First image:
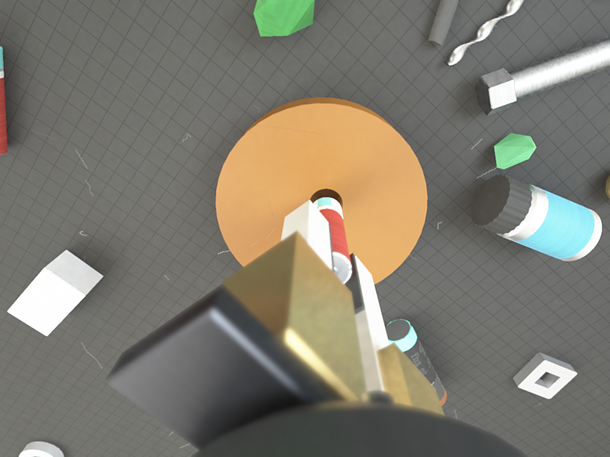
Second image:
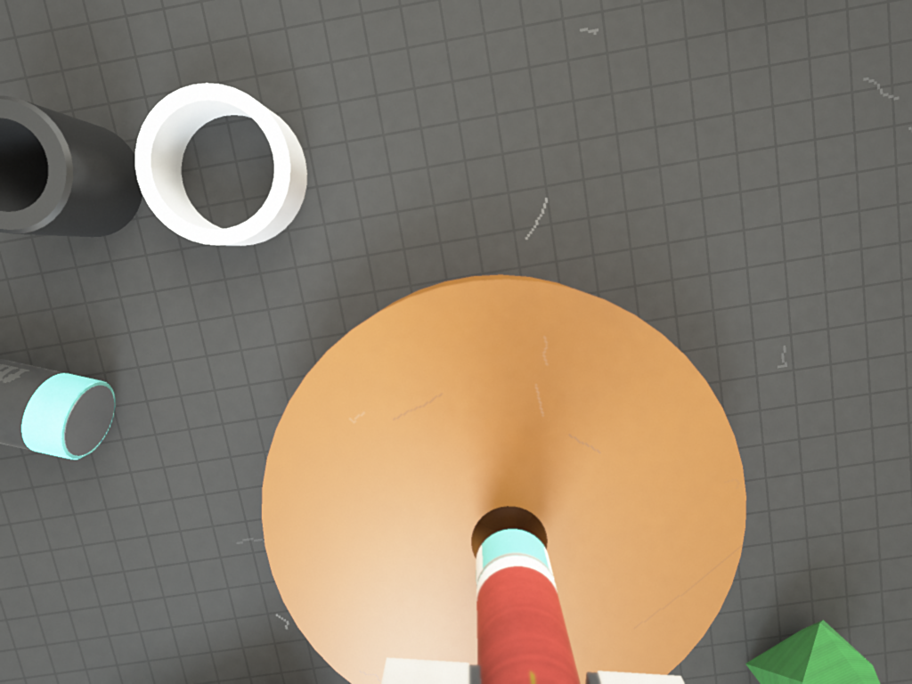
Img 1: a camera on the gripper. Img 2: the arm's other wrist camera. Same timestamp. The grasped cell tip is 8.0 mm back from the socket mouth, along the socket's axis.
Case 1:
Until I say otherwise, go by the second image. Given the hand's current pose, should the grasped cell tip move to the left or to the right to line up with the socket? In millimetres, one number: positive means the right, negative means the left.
0.0

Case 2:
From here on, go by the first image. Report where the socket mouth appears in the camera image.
(325, 204)

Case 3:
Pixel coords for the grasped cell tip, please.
(326, 211)

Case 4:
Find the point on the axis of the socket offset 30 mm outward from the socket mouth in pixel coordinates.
(327, 233)

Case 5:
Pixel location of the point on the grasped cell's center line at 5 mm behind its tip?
(326, 216)

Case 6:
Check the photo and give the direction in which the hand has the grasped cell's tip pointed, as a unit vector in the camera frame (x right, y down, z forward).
[0.02, -0.43, 0.90]

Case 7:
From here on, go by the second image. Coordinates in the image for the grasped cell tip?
(512, 562)

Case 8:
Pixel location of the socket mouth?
(509, 542)

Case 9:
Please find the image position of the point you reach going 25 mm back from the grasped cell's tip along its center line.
(524, 653)

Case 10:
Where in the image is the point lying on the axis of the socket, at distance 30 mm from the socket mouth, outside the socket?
(522, 641)

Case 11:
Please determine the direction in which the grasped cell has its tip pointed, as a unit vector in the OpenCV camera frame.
[0.02, -0.15, 0.99]

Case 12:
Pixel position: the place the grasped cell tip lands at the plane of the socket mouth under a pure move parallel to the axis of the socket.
(509, 541)

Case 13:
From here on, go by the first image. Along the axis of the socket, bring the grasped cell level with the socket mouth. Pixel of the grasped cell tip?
(325, 204)

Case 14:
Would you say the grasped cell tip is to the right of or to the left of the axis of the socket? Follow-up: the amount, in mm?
Left, 0.2 mm
